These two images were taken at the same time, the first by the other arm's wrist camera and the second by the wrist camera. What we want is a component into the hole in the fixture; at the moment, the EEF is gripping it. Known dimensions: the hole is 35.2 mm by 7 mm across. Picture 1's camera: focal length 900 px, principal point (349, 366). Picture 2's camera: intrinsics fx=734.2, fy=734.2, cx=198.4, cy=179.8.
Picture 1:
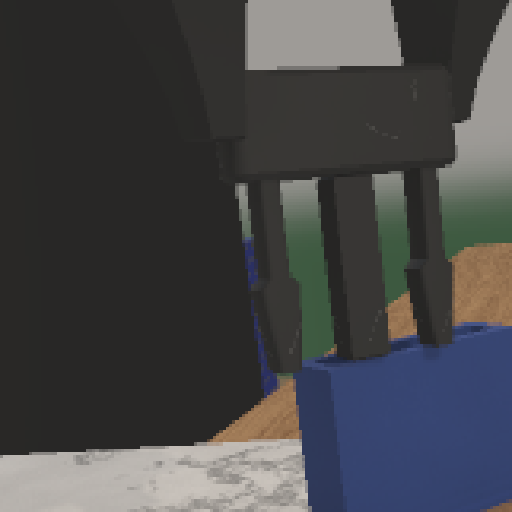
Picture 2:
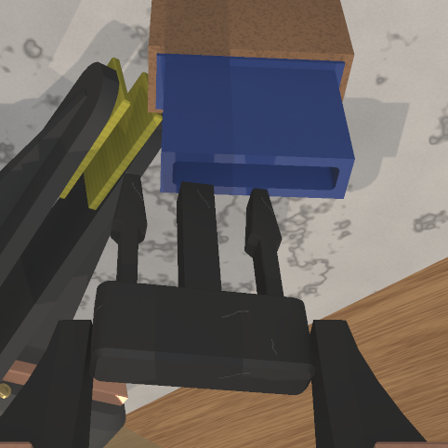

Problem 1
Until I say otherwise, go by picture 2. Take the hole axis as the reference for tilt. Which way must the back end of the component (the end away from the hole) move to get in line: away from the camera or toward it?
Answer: Away from the camera
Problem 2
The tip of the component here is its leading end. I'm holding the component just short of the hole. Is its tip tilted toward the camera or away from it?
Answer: Away from the camera.
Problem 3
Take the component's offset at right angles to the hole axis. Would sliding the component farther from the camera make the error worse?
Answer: Yes
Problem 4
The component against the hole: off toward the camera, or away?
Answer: away
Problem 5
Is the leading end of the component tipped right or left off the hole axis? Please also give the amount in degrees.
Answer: left, 2.0 deg
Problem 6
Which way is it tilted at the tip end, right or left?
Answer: left
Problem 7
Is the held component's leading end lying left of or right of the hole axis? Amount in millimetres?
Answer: left, 13 mm
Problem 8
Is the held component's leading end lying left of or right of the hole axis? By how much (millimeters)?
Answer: left, 13 mm
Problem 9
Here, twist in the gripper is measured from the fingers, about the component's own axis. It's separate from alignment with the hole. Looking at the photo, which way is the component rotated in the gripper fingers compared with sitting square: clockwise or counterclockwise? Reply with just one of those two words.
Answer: clockwise
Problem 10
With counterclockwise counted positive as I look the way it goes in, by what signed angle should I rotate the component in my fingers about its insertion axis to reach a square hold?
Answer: 10.9°
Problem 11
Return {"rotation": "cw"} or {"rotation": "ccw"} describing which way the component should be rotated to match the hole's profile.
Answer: {"rotation": "ccw"}
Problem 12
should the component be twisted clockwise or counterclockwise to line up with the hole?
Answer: counterclockwise
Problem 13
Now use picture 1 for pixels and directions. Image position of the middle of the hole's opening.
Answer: (406, 343)
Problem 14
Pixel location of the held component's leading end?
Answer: (363, 357)
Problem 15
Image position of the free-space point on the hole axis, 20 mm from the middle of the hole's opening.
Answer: (395, 230)
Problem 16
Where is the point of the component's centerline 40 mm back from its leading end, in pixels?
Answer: (336, 107)
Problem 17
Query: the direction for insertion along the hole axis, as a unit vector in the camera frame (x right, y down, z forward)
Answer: [0.11, 0.97, 0.20]
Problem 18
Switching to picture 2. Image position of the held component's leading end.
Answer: (194, 192)
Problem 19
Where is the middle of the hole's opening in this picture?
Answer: (255, 176)
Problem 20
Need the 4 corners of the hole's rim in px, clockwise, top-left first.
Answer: (173, 161), (340, 167), (334, 190), (172, 184)
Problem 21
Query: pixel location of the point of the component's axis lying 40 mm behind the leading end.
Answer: (202, 349)
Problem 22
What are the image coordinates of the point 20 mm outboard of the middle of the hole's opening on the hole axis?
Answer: (261, 249)
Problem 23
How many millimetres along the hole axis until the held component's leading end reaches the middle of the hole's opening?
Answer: 1 mm
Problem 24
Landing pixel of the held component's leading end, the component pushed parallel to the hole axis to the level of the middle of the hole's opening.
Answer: (194, 190)
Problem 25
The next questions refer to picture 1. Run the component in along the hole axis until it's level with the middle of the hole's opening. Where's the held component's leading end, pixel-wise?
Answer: (364, 361)
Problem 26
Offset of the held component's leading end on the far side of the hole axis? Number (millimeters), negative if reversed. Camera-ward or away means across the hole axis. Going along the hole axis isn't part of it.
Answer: -11
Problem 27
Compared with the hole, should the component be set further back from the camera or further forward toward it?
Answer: Further back
